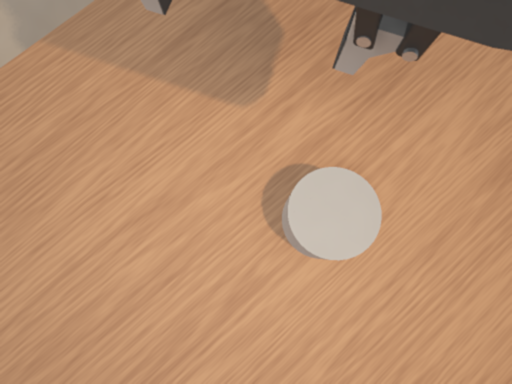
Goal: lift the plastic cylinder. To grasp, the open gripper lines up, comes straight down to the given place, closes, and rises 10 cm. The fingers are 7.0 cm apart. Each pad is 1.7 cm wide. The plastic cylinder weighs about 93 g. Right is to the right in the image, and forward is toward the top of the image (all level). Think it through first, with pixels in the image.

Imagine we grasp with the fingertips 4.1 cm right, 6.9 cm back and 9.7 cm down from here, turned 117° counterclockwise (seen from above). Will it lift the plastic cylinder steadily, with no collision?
Open fingertips: [307, 168] and [325, 273]
Their height above the table: 2.0 cm
Way in: clear.
The fingers overlap it by 2.3 cm from their tips.
Width at the pads: 5.4 cm
Once gripped, the pads press on it head-on.
Weight: about 93 g
Center of mass: [326, 216], 0.7 cm horizontally from the middle of where it's gripped
The pads can hold that.
Answer: Yes
